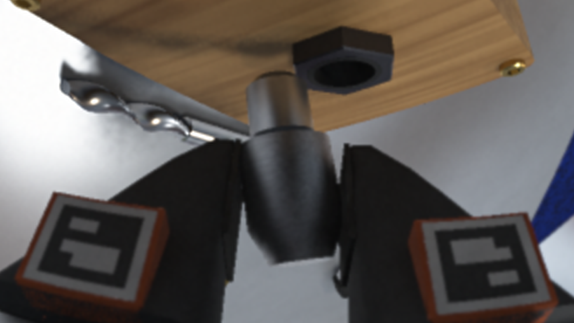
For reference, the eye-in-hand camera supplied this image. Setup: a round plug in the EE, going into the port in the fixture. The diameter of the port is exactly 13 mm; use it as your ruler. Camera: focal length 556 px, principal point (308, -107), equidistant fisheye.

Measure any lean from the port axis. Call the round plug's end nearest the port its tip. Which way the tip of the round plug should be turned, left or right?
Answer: It should be turned to the right.

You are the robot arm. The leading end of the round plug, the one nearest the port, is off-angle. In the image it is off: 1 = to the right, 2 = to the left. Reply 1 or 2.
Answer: 2

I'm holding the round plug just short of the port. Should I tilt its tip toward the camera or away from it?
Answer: Away from the camera.

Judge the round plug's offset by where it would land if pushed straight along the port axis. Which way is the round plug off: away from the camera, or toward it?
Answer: toward
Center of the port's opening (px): (344, 74)
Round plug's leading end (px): (274, 79)
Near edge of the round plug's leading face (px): (273, 71)
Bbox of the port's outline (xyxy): [313, 60, 375, 86]
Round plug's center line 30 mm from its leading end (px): (295, 224)
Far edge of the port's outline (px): (343, 86)
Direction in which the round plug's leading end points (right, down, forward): [-0.15, -0.73, 0.66]
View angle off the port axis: 65°
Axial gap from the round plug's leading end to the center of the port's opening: 2.0 mm
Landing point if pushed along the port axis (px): (274, 71)
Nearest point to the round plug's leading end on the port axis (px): (345, 82)
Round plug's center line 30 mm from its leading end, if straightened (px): (277, 225)
